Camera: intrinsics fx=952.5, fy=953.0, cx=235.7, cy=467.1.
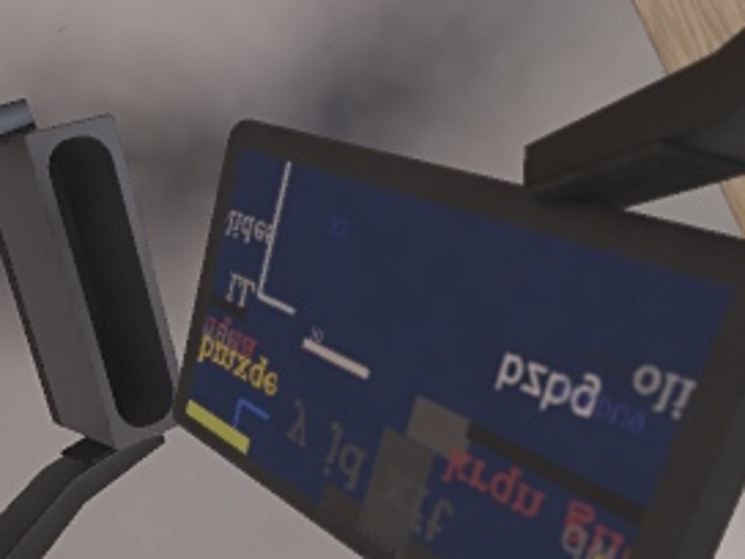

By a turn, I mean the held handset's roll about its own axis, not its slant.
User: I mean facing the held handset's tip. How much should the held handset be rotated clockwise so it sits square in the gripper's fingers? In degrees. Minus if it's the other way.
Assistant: -2.0
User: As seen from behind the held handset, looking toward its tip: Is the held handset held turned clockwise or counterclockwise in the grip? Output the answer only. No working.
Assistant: counterclockwise
